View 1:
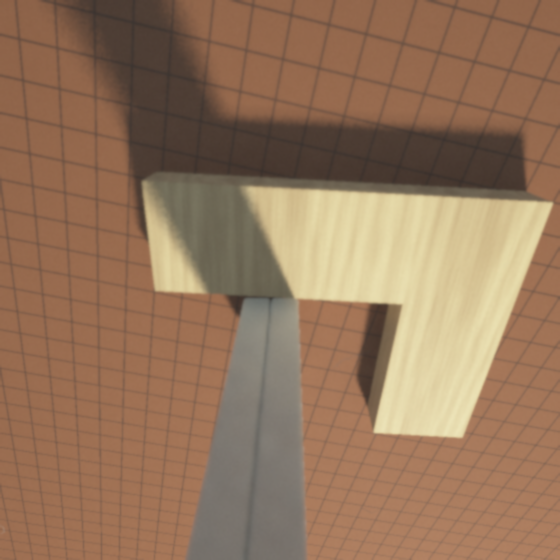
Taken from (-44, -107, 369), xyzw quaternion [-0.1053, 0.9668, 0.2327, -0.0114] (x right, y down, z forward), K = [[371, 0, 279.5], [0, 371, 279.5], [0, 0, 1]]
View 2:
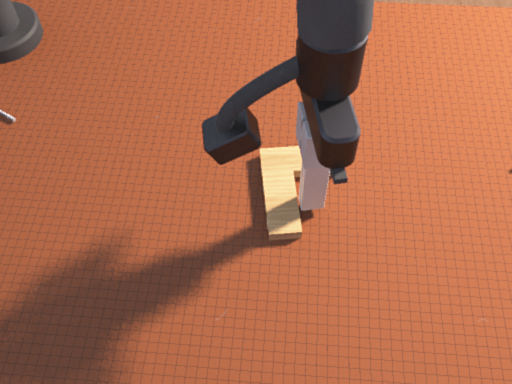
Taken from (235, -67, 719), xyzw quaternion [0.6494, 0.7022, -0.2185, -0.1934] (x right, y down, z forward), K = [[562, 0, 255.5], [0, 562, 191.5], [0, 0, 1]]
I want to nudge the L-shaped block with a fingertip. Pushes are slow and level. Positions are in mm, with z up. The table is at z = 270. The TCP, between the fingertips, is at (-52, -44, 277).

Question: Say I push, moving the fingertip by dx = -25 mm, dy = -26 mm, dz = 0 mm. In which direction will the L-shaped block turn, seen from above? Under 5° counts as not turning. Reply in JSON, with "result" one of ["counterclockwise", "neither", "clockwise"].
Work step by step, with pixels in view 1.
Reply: The push goes from (271, 327) to (380, 267).
In view 1, it goes mostly right.
The center of mass is at (371, 288).
The push's line passes above the center of mass.
Pushing right, above the center of mass, turns it clockwise.
Answer: {"result": "clockwise"}

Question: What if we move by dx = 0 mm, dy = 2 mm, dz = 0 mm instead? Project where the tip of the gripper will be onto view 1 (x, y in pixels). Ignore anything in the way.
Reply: (270, 332)
